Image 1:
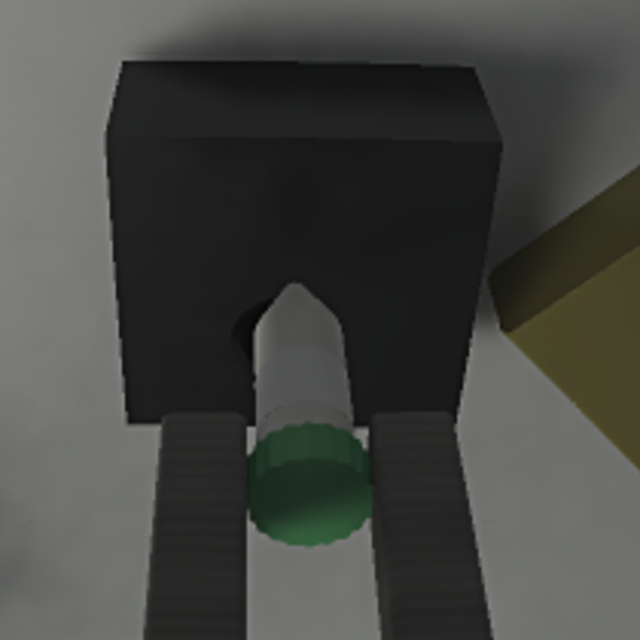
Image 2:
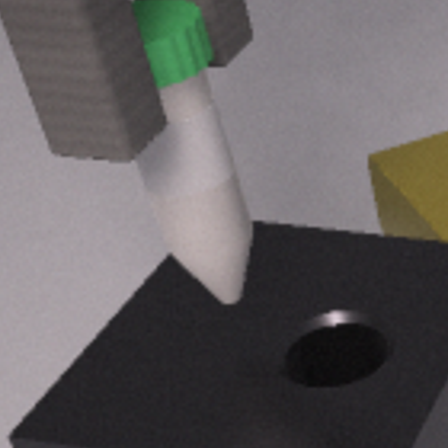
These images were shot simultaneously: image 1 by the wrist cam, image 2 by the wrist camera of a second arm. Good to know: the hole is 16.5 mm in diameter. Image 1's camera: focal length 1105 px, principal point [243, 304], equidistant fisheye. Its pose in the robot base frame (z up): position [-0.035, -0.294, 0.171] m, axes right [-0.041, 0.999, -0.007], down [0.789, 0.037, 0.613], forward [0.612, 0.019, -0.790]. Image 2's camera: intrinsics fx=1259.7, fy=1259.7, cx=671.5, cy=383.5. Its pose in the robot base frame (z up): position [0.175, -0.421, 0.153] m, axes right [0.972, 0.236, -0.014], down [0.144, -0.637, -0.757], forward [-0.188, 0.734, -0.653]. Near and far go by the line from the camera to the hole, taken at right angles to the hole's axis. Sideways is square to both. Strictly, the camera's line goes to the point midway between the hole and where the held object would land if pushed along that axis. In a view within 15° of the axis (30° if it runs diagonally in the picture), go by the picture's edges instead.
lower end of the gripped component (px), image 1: [294, 291]
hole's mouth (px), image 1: [287, 341]
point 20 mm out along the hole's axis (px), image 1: [290, 423]
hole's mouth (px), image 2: [335, 348]
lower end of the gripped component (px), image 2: [230, 297]
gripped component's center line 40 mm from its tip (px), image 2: [152, 60]
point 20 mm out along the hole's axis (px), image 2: [309, 243]
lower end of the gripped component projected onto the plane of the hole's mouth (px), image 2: [241, 334]
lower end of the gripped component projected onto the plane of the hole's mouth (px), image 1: [293, 263]
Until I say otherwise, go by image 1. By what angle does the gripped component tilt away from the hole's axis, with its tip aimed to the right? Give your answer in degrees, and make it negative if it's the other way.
-1
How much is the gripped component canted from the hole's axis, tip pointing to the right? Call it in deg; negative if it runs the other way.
-1
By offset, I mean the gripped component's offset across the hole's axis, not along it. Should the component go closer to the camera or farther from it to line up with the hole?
Farther
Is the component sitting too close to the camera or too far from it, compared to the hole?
Too close
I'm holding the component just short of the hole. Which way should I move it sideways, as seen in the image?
Left.
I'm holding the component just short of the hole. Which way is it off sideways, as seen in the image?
Right.
